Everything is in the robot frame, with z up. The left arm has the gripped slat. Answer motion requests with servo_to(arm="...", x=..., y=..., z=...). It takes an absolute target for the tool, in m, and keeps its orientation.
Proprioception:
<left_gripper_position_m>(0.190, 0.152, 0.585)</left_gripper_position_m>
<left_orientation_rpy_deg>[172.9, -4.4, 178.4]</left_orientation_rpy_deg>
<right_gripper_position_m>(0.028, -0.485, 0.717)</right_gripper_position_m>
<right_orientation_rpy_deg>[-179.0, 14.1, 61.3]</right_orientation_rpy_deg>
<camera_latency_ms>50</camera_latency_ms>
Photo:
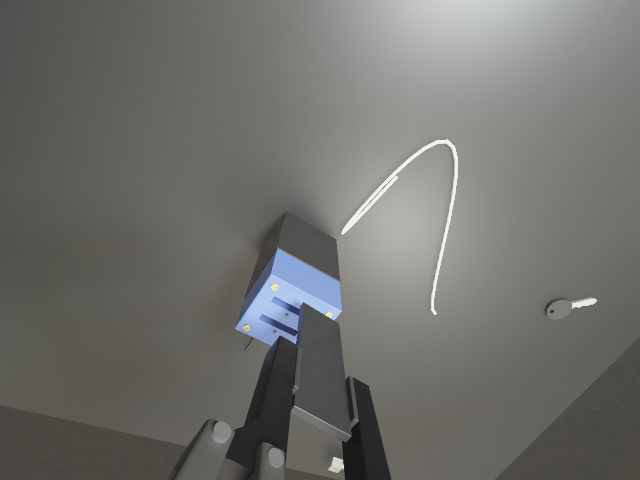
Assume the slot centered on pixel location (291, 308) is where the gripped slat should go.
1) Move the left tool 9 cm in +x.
servo_to(arm="left", x=0.280, y=0.152, z=0.585)
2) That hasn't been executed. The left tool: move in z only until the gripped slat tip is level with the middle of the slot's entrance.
servo_to(arm="left", x=0.190, y=0.152, z=0.575)
